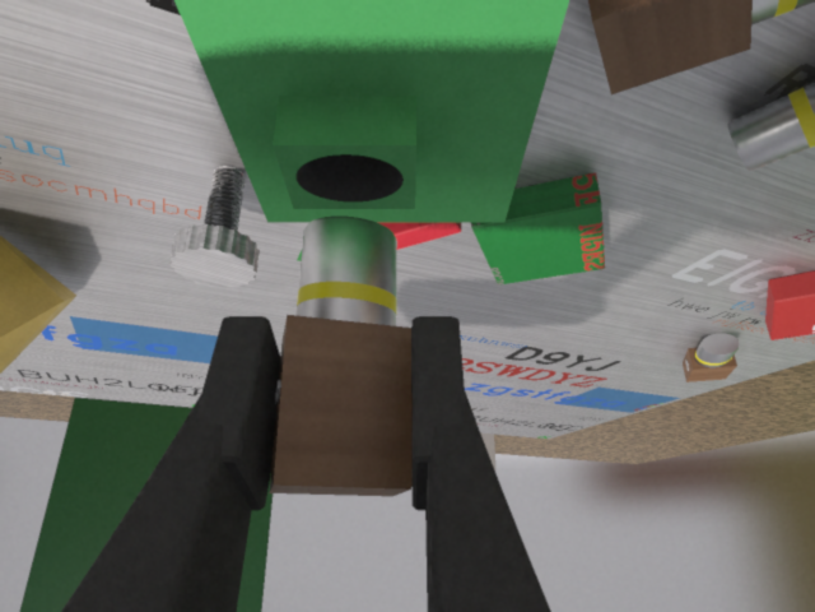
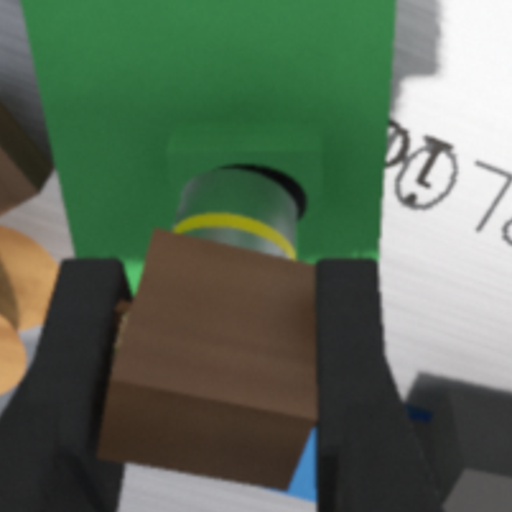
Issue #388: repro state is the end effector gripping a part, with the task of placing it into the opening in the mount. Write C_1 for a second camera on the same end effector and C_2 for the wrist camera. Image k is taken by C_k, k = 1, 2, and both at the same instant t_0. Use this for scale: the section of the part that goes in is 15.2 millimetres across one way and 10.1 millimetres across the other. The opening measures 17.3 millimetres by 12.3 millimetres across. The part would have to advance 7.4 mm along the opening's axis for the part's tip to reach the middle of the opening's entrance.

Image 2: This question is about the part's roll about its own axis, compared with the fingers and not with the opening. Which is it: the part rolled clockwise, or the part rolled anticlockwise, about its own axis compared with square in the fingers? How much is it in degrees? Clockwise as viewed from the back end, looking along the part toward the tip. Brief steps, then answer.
Across its tip, its midline runs from (187, 190) to (292, 215)
Square in the fingers, that would run from (186, 203) to (294, 203)
So it's rolled about 16° clockwise
Final answer: Clockwise, 16 degrees
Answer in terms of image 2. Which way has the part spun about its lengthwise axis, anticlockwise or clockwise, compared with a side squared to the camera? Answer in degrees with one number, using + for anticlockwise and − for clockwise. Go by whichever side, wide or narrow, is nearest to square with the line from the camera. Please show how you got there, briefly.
Across its tip, its midline runs from (187, 190) to (292, 215)
Square to the camera, that would run from (186, 194) to (293, 211)
So it's rolled about 5° clockwise
Final answer: -5
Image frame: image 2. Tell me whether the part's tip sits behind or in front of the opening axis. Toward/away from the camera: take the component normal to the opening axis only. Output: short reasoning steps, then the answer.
Image 2: tip at (240, 203), opening at (247, 202)
Image 1: tip at (351, 233), opening at (349, 179)
Let g be the gap along the axis, d the offset away from image 2's camera, and s the offset to the right in image 2
s ≈ -0.9 mm
In image 2 it looks 0.2 mm out along the axis: 0.51 g + 0.86 d + 0.01 s = 0.2
In image 1 it looks 8.5 mm out along the axis: 0.8 g - 0.6 d - 0.03 s = 8.5
Solving: g = 7.5 mm, d = -4.2 mm
Final answer: In front
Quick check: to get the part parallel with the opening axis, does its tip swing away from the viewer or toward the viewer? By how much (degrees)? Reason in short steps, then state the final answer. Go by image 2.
Tip at (240, 203)
30 mm back along its center line: (216, 360)
If it were straight, that would be at (216, 360)
The difference has a component of 0.0 px toward the viewer
At about 7.68 px/mm, that's 0.0 / 7.68 = 0.0 mm
Its back end leans asin(0.0 / 30) = 0° that way
Final answer: 0 degrees
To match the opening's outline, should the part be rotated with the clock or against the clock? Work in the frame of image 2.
against
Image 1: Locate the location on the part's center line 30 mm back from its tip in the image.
(342, 417)
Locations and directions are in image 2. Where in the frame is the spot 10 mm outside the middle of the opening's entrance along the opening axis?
(241, 241)
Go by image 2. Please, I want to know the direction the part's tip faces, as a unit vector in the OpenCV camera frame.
[0.00, -0.55, 0.83]
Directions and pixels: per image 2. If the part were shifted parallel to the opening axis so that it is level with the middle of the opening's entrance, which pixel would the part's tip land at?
(244, 175)
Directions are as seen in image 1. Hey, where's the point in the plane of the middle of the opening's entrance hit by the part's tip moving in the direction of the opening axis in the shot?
(353, 195)
